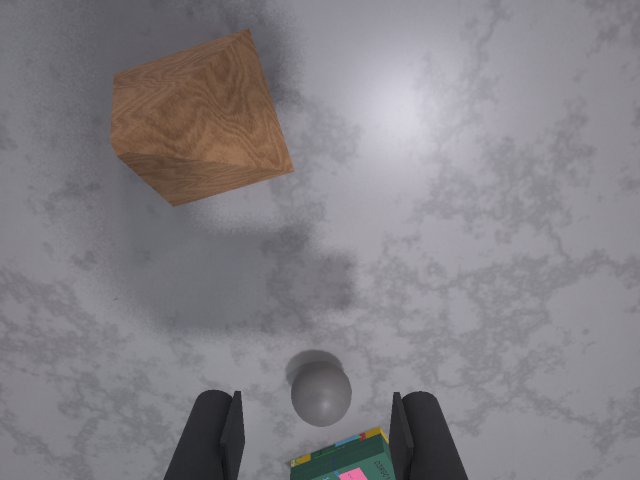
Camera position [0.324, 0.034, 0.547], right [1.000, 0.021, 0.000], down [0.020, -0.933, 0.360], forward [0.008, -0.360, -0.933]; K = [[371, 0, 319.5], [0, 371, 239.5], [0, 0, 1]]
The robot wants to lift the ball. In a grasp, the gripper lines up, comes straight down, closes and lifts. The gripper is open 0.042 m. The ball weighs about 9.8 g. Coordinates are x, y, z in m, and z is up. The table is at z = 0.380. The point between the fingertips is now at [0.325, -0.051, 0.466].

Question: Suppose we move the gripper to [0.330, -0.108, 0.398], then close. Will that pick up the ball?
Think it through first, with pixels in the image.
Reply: Open fingertips: [284, 393] and [366, 394]
Their height above the table: 0.018 m
Way in: clear.
The fingers overlap it by 0.013 m from their tips.
Width at the pads: 0.030 m
Once gripped, the pads press on it about 10° from head-on.
Weight: about 9.8 g
Center of mass: [321, 392], 0.002 m horizontally from the middle of where it's gripped
The pads can hold that.
Answer: Yes.

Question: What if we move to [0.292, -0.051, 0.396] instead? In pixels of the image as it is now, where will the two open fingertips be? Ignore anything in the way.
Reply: [201, 293] and [292, 293]

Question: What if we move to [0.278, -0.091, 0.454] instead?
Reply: [122, 470] and [241, 471]
